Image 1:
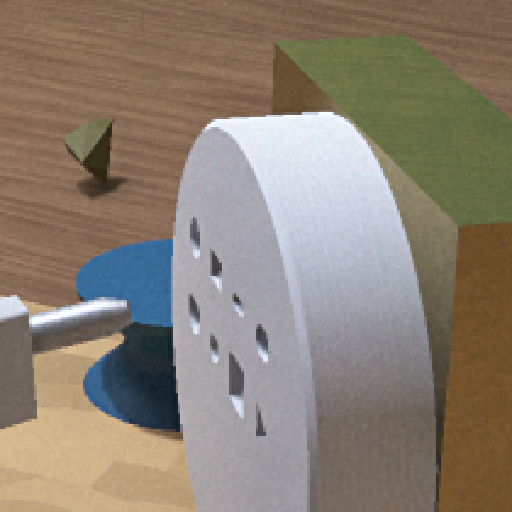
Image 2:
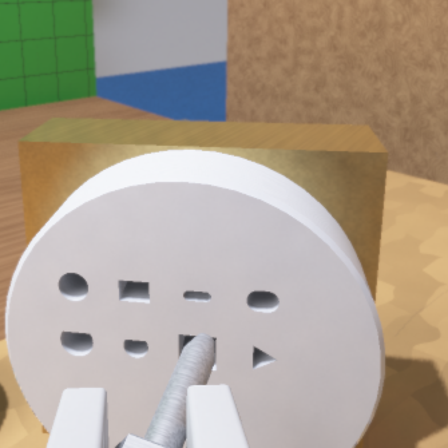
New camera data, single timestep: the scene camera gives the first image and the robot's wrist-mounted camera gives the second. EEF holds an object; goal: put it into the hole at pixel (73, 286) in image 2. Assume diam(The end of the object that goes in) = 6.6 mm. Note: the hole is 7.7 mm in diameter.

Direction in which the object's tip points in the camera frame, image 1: [0.97, -0.24, -0.10]
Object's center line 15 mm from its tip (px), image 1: [43, 332]
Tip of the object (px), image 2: [205, 339]
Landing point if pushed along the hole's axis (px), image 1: [244, 301]
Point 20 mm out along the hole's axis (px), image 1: [89, 246]

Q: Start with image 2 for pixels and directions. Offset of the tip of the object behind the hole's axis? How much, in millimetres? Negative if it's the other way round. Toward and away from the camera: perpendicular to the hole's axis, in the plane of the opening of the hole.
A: -14

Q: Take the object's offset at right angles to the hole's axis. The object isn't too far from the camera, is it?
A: No, it isn't.

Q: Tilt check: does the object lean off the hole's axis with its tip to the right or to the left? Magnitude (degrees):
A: Right, 7°
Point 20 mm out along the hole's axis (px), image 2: [43, 336]
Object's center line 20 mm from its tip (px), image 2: [168, 430]
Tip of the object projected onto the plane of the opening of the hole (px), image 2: [213, 288]
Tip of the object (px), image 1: [130, 311]

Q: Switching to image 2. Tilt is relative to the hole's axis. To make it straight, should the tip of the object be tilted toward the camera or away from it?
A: The tip should be tilted 20° away from the camera.

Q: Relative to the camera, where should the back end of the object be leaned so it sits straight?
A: Toward the camera
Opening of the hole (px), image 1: [195, 237]
